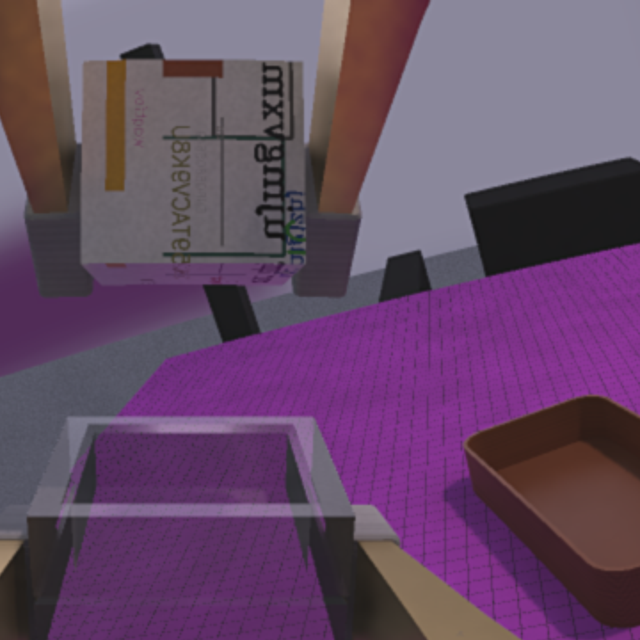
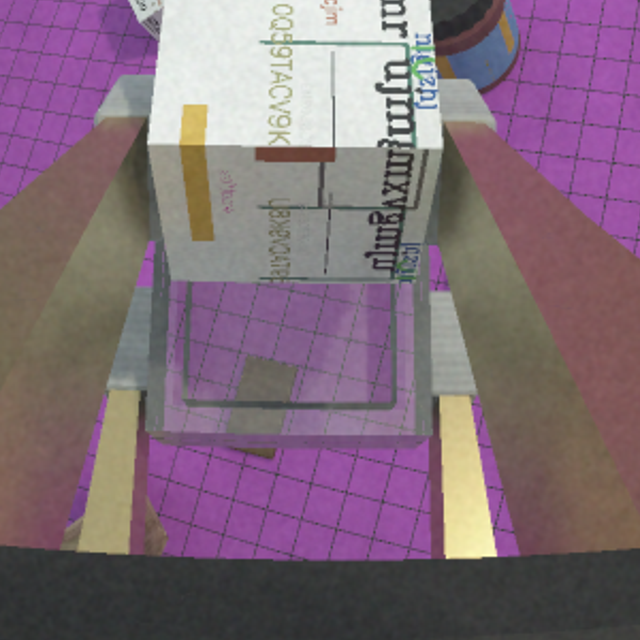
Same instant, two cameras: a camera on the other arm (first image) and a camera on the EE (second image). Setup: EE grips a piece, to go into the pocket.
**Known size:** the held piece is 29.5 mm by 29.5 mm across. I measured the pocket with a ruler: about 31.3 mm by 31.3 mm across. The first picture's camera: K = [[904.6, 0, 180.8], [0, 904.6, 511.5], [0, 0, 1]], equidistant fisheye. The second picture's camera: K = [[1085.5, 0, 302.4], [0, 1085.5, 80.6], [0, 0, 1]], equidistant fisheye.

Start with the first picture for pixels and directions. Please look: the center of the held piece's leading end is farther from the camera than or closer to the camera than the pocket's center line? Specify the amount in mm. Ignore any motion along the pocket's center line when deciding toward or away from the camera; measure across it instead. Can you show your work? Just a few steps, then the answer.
The first picture: leading end at x=192, y=274, pocket at x=191, y=459
The second picture: leading end at x=294, y=182, pocket at x=291, y=296
Let g be the gap along the axis, d the offset away from the first picture's camera, and s the offset to the right in the first picture
s ≈ 0.2 mm
In the first picture it looks 27.1 mm out along the axis: 0.94 g + 0.34 d = 27.1
In the second picture it looks 14.6 mm out along the axis: 0.23 g + 0.97 d - 0.01 s = 14.6
Solving: g = 25.6 mm, d = 9.0 mm
Answer: Farther, 9.0 mm
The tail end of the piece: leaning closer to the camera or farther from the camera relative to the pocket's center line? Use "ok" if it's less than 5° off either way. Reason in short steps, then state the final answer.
If it were straight, the piece would be seen about 82° from end-on
It's seen about 96° from end-on
Its tail end leans 96 - 82 = 14° farther from the camera, so its leading end points closer to the camera
Answer: Farther
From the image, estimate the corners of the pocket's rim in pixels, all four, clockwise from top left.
x=94, y=426, x=287, y=426, x=311, y=500, x=70, y=500
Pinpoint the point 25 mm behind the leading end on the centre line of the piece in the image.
x=192, y=112
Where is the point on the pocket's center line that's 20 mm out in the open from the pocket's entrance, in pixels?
x=191, y=323
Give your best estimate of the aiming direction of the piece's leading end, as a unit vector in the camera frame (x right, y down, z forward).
[0.00, 0.99, 0.15]
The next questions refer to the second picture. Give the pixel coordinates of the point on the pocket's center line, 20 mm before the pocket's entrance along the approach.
x=291, y=261
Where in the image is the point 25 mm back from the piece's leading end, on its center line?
x=296, y=55
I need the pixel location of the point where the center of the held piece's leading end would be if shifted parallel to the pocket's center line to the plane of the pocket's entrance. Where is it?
x=293, y=237
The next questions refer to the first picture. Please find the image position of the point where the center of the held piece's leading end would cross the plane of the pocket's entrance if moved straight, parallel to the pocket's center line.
x=192, y=439
